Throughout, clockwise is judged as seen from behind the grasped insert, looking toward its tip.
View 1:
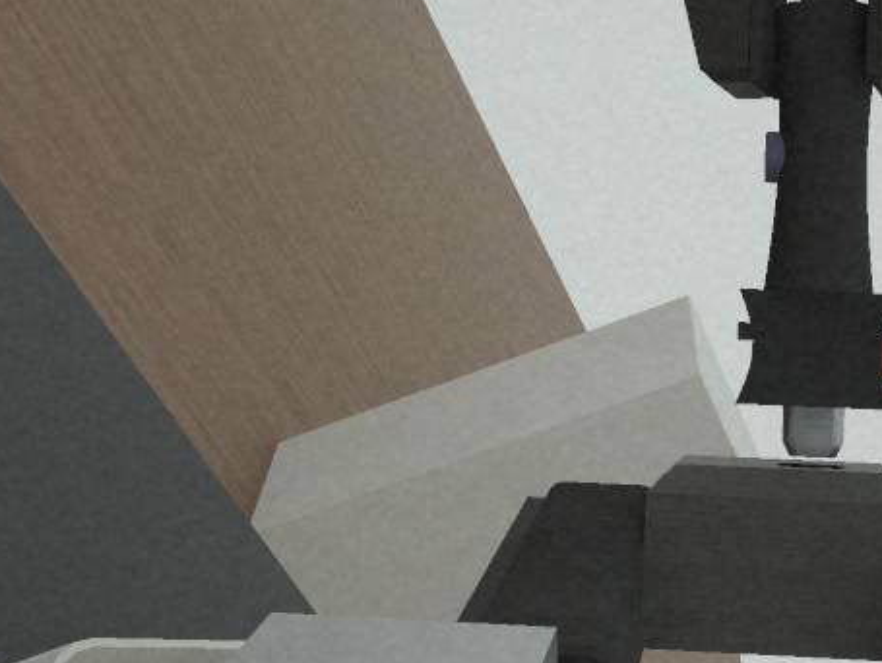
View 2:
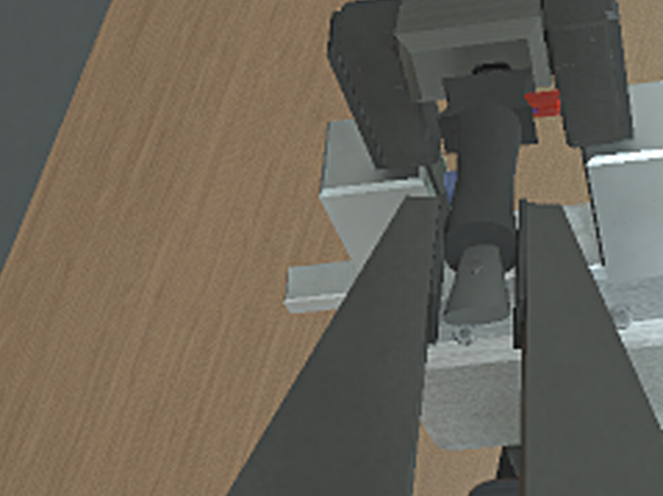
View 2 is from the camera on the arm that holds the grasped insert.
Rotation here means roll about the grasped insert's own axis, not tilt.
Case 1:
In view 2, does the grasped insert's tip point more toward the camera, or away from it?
away
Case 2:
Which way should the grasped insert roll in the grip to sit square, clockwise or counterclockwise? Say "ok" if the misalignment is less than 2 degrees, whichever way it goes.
clockwise
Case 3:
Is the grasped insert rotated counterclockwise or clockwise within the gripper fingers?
counterclockwise
